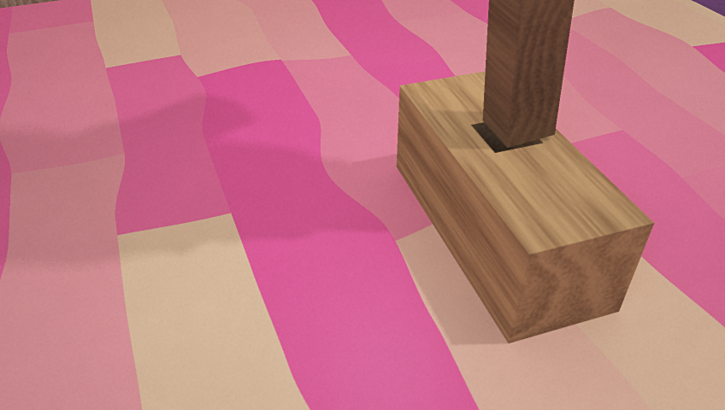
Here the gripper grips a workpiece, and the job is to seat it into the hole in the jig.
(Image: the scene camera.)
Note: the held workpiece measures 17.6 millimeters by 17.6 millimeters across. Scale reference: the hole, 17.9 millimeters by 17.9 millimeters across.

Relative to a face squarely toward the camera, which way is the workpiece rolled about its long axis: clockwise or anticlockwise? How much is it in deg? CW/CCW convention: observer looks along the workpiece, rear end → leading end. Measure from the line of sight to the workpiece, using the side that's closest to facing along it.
32° anticlockwise

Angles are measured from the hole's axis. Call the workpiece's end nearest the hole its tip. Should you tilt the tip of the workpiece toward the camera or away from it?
toward

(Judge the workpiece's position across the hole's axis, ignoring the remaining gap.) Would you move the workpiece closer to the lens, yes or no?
Yes

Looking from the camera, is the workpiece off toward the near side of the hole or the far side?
Far side

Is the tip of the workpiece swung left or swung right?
It's swung right.

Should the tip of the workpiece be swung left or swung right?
It should be swung left.

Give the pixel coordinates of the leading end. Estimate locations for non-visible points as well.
(517, 128)

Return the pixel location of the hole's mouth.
(506, 133)

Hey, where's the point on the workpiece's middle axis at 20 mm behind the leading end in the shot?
(522, 76)

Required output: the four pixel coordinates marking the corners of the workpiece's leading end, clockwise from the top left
(484, 122), (527, 110), (552, 135), (507, 147)

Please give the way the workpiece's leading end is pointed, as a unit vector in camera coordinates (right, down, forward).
[0.08, 0.74, 0.66]

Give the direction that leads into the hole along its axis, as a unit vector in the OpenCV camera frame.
[0.00, 0.76, 0.65]

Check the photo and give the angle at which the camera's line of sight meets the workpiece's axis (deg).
56

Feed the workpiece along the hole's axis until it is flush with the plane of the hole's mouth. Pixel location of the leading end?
(517, 130)

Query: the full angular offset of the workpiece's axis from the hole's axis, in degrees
5
